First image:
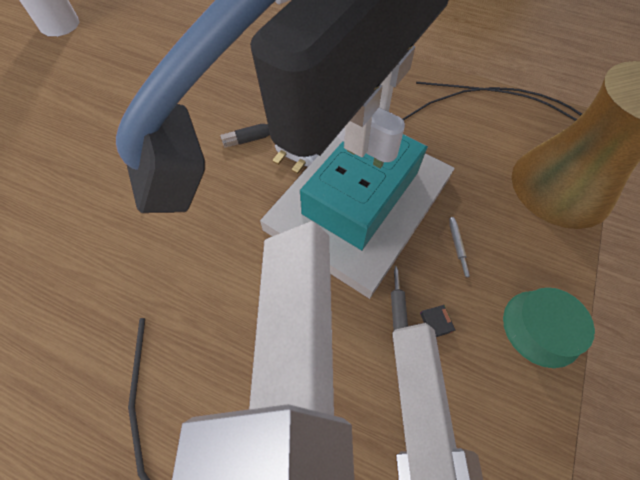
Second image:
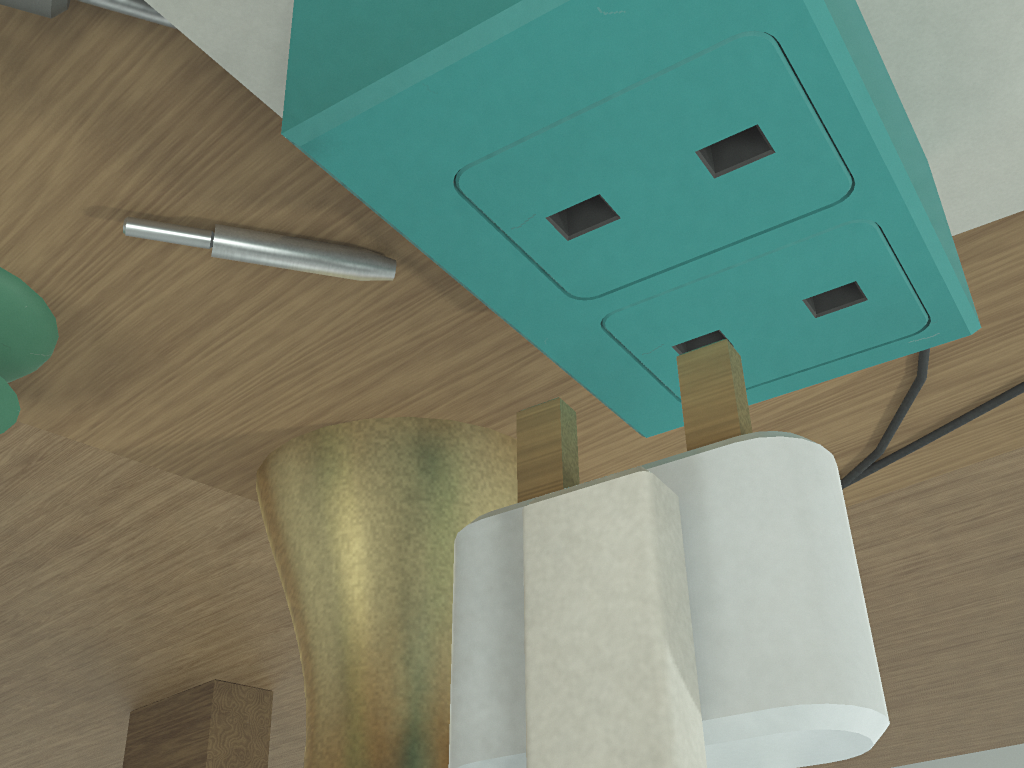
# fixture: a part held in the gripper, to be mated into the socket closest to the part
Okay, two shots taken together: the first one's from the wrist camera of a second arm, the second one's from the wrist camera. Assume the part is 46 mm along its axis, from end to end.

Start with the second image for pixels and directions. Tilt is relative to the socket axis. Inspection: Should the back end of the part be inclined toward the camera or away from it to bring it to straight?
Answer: The back end should be inclined 3.2° away from the camera.
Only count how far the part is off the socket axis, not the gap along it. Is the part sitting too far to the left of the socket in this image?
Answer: Yes
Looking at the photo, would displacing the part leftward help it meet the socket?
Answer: No
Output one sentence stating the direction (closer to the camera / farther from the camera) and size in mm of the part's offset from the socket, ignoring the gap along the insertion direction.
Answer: The part is 3.1 mm farther from the camera.
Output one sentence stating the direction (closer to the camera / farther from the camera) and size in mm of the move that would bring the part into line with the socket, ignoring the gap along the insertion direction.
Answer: Move it 3.1 mm closer to the camera.
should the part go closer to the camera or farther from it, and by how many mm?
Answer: closer to the camera, 3.1 mm
